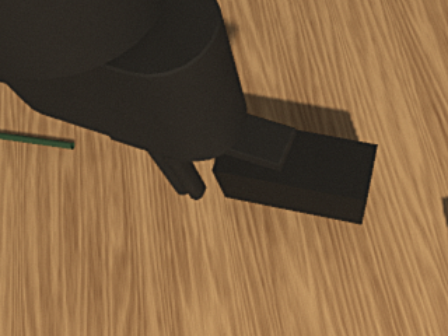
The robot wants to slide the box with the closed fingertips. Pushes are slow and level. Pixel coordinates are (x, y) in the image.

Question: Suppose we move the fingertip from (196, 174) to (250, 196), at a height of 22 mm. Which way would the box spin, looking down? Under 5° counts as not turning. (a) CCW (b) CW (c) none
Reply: a
